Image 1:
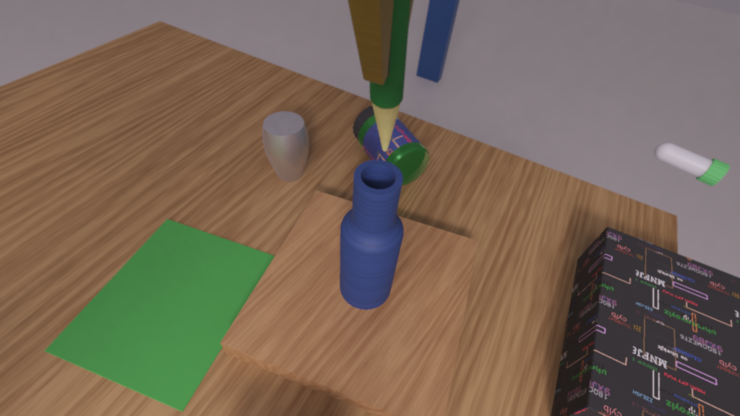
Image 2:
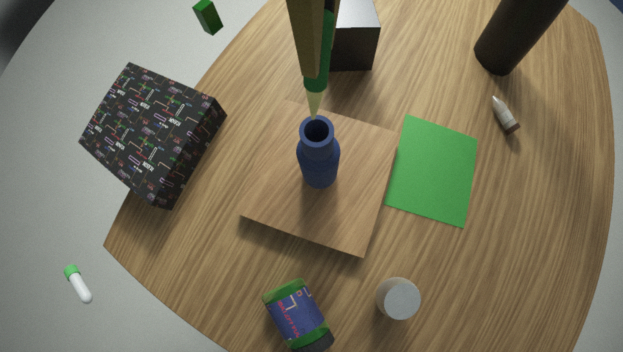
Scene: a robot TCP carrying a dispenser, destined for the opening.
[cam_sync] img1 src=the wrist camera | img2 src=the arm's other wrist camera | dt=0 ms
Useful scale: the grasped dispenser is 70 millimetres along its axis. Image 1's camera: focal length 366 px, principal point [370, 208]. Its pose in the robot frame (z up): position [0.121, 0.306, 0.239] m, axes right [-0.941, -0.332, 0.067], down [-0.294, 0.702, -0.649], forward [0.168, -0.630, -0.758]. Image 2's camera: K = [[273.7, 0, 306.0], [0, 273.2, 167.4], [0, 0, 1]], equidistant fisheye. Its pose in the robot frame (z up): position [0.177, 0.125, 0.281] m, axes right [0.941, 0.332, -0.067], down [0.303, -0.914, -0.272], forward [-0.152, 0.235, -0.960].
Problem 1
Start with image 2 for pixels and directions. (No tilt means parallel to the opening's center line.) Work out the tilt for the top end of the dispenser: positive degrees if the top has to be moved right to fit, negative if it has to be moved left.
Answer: -6°

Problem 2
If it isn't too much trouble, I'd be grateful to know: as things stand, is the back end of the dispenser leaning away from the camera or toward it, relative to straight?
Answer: Away

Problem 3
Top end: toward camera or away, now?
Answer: away

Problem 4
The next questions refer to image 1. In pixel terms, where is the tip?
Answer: [385, 149]

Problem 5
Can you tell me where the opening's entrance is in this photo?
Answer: [378, 176]

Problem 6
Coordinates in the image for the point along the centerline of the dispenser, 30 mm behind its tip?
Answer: [386, 94]

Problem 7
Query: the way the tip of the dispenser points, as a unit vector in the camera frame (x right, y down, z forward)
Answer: [0.02, 0.51, 0.86]

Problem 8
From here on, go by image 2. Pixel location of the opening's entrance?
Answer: [316, 130]

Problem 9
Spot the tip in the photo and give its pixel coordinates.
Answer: [313, 118]

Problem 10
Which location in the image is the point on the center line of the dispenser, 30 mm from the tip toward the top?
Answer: [315, 82]

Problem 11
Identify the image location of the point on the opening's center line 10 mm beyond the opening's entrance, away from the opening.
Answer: [315, 124]

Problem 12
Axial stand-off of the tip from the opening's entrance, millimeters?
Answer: 16.8 mm

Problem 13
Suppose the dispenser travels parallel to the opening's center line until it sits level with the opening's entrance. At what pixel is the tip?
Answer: [314, 129]

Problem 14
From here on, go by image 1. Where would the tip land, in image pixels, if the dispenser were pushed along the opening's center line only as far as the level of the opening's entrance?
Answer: [381, 177]
